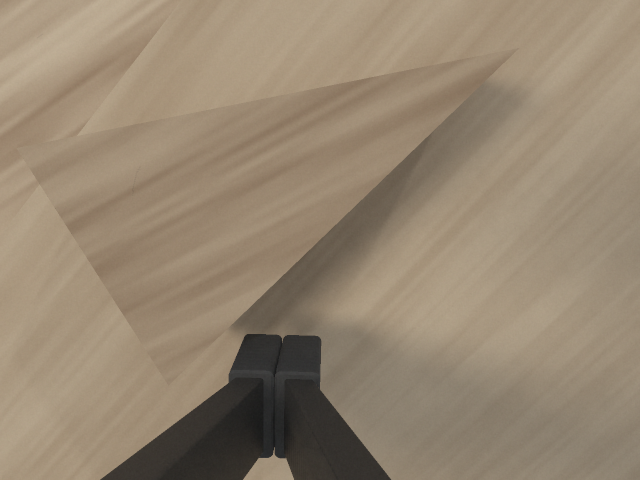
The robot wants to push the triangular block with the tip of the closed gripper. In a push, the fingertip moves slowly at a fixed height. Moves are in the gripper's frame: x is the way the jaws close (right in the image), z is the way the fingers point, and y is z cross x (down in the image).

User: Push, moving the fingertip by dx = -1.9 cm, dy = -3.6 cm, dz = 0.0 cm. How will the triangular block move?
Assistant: It slides, and turns clockwise by about 35° (seen from above).

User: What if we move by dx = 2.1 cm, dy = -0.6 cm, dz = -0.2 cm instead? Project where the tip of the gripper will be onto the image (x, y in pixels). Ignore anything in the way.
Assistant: [365, 357]

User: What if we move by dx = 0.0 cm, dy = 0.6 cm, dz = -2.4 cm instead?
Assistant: [271, 453]
